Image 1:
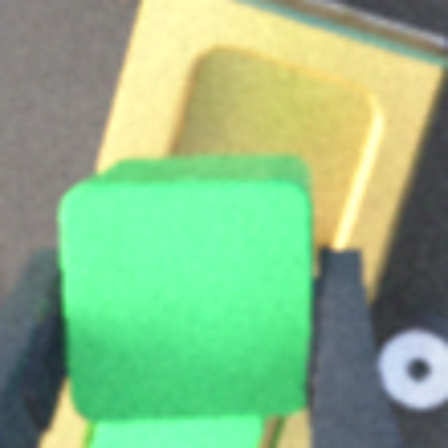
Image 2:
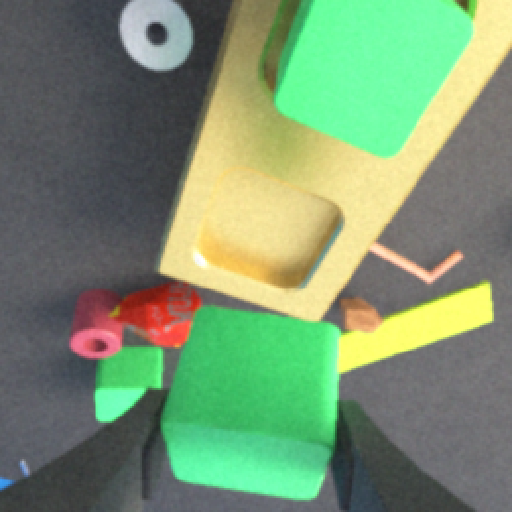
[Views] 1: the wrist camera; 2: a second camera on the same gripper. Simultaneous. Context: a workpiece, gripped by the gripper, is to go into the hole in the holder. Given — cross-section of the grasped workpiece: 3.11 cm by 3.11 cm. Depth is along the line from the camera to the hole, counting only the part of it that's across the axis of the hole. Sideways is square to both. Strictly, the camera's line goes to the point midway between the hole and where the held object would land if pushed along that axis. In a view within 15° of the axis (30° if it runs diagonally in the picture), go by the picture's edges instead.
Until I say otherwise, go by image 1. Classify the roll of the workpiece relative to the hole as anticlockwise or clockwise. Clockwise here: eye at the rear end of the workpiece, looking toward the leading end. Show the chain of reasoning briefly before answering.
Across its leading end, its midline runs from [112, 257] to [310, 252]
Matched to the hole, that would run from [116, 227] to [305, 281]
So it's rolled about 18° anticlockwise
So: Anticlockwise

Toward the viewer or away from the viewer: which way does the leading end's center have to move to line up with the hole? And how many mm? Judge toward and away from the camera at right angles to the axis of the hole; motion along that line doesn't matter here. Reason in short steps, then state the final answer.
Image 1: leading end at [212, 255], hole at [267, 158]
Image 2: leading end at [264, 354], hole at [265, 237]
Let g be the gap along the axis, d the offset away from image 1's camera, and s the offset to the right in image 1
s ≈ -1.1 mm
In image 1 it looks 17.0 mm out along the axis: 0.26 g + 0.97 d + 0.01 s = 17.0
In image 2 it looks 26.7 mm out along the axis: 0.6 g - 0.73 d - 0.34 s = 26.7
Solving: g = 49.2 mm, d = 4.4 mm
So: Toward, 4.4 mm

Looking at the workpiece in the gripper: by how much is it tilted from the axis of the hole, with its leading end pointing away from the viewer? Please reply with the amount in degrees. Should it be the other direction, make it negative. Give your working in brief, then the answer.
If it were straight, the workpiece would be seen about 22° from end-on
It's seen about 15° from end-on
Its rear end leans 22 - 15 = 7° toward the viewer, so its leading end points away from the viewer
So: 7
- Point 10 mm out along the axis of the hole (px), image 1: [261, 170]
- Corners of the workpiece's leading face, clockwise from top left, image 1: [108, 160], [308, 156], [311, 345], [116, 353]
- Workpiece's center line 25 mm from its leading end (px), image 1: [191, 300]
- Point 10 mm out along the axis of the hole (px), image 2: [263, 257]
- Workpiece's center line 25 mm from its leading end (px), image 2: [246, 459]
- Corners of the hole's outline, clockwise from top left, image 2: [226, 164], [348, 212], [296, 296], [191, 260]
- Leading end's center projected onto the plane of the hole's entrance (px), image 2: [275, 230]
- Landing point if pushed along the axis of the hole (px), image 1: [253, 174]

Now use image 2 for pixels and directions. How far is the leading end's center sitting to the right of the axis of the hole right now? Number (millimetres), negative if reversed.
2.9

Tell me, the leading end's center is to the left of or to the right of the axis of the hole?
Right
